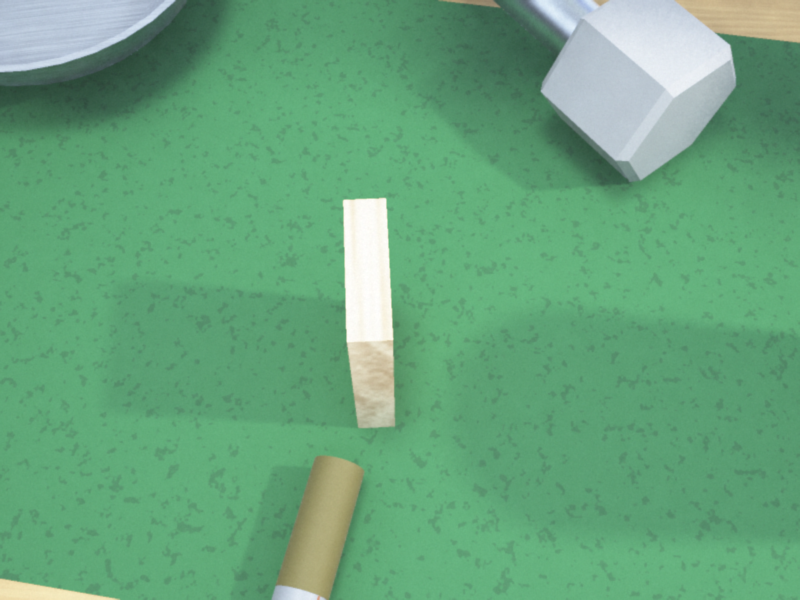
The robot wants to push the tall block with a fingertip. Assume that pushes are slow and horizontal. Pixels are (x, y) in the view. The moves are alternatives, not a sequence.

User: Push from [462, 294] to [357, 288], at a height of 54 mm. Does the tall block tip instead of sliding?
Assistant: Yes.

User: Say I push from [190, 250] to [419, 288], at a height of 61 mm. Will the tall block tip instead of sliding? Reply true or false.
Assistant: true
